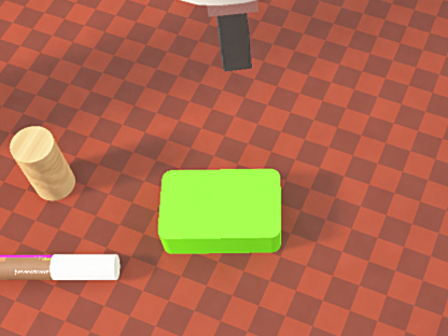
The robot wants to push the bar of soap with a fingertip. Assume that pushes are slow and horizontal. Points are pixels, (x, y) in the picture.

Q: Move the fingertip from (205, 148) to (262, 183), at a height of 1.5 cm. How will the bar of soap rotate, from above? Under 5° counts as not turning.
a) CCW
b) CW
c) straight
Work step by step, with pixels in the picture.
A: In the picture, it goes mostly right.
The center of mass is at (221, 211).
The push's line passes above the center of mass.
Pushing right, above the center of mass, turns it clockwise.
Answer: b
